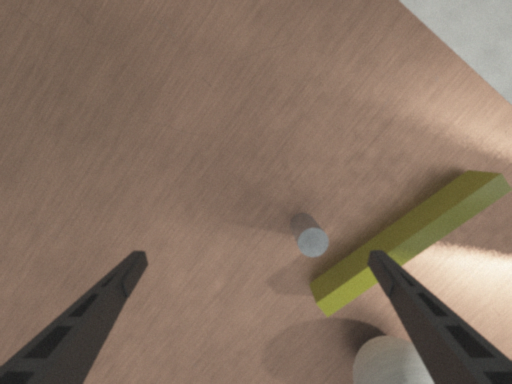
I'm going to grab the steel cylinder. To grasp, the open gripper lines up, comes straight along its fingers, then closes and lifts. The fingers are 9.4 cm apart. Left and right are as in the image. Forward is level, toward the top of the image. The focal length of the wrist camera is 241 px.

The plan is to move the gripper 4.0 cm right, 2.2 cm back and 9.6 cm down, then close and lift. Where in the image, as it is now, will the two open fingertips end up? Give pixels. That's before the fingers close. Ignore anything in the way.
(249, 231) and (362, 231)

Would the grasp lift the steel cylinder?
Yes.
